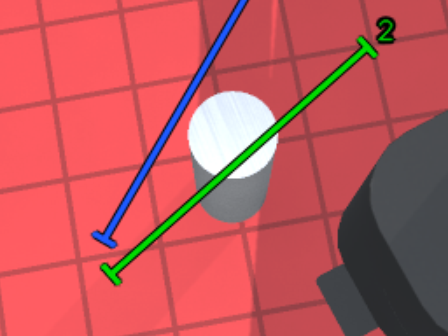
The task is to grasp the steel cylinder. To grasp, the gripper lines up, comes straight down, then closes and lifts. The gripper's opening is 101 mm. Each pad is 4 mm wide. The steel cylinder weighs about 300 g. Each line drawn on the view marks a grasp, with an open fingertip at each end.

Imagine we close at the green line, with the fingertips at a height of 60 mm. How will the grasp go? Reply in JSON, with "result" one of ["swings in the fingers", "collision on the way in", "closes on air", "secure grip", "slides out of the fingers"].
{"result": "secure grip"}
